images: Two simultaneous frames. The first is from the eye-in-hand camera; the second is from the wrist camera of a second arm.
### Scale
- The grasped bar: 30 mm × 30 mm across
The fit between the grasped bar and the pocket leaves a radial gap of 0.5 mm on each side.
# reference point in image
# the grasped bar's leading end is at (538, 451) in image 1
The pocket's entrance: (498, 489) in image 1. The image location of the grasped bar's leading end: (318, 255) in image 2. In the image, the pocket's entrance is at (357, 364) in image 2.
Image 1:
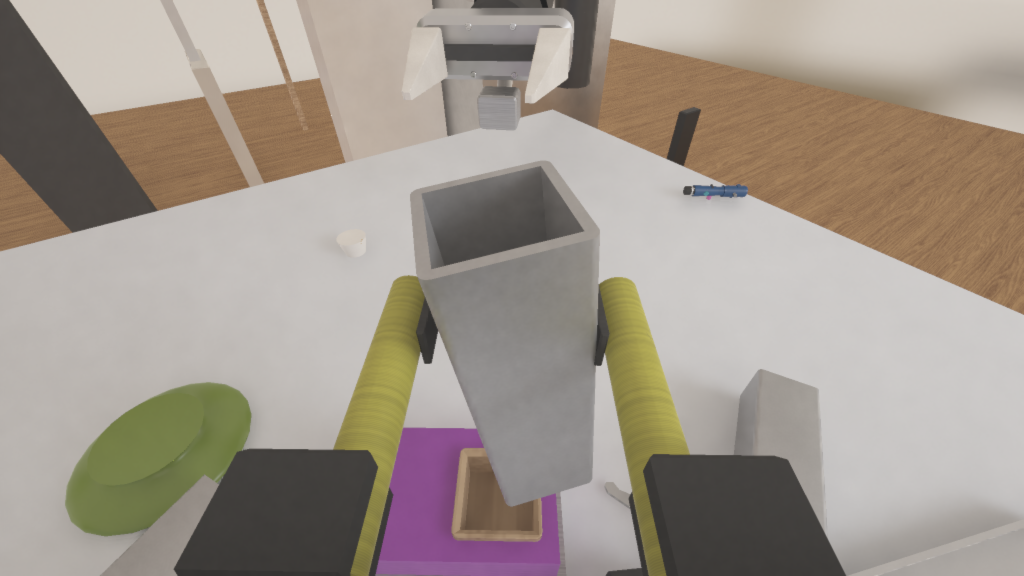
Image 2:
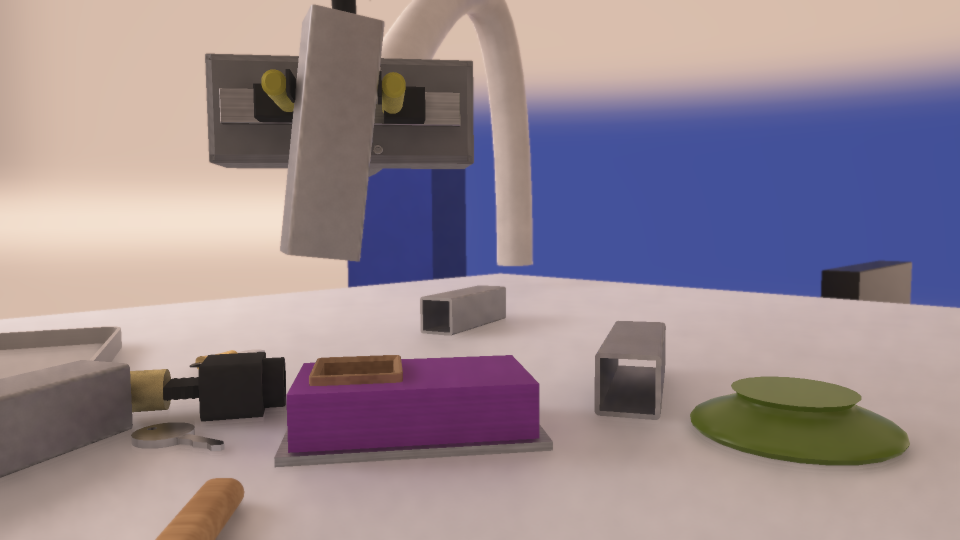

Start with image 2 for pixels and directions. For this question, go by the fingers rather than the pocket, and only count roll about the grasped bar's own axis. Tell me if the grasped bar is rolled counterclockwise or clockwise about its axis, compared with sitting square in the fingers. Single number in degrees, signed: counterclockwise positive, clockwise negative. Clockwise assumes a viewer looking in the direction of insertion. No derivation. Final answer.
+14

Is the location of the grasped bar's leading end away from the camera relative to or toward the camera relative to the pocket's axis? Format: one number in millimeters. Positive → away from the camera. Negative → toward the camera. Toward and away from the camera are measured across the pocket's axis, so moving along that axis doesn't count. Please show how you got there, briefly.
Image 2: tip at (318, 255), pocket at (357, 364)
Image 1: tip at (538, 451), pocket at (498, 489)
Let g be the gap along the axis, d the offset away from image 2's camera, and s the offset to the right in image 2
s ≈ -15.3 mm
In image 2 it looks 47.1 mm out along the axis: 0.98 g + 0.21 d + 0.01 s = 47.1
In image 1 it looks 10.7 mm out along the axis: 0.35 g - 0.94 d + 0.04 s = 10.7
Solving: g = 47.0 mm, d = 5.5 mm
Answer: +5.5

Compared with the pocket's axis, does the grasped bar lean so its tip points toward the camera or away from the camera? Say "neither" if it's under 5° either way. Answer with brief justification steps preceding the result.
If it were straight, the grasped bar would be seen about 87° from end-on
It's seen about 87° from end-on
Its top leans 87 - 87 = 0°
Answer: neither

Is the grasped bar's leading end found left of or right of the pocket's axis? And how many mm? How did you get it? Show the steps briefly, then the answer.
Tip at (318, 255), pocket at (357, 364)
Gap along the axis ≈ 47.2 mm
Pushed straight in, it lands at (321, 364)
Its miss has a component of 36.0 px left
Scale that way ≈ 2.36 px/mm
Offset = 36.0 / 2.36 = 15.3 mm
Answer: Left, 15.3 mm

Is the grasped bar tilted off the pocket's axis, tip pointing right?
No

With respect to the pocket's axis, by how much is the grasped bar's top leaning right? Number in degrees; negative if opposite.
+7

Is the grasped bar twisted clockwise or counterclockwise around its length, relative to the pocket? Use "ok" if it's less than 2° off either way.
Counterclockwise

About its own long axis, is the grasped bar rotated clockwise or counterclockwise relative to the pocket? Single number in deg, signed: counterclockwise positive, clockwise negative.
+14

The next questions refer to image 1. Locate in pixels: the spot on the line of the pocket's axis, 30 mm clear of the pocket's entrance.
(496, 459)

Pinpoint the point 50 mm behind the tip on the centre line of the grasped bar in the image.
(523, 368)

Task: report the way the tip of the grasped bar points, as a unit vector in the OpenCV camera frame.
[0.13, 0.72, 0.68]

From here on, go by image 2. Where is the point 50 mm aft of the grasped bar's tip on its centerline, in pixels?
(330, 139)

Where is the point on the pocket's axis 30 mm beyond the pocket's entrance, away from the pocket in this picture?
(356, 295)

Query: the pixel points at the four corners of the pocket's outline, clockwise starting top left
(324, 358), (393, 356), (394, 371), (317, 374)

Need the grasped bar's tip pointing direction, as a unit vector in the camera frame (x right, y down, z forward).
[-0.11, 0.99, 0.05]

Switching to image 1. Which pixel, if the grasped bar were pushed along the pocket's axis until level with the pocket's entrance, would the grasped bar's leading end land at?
(533, 500)

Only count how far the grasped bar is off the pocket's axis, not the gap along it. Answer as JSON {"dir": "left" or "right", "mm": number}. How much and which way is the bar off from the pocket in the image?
{"dir": "right", "mm": 15.6}

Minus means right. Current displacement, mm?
-15.6 mm
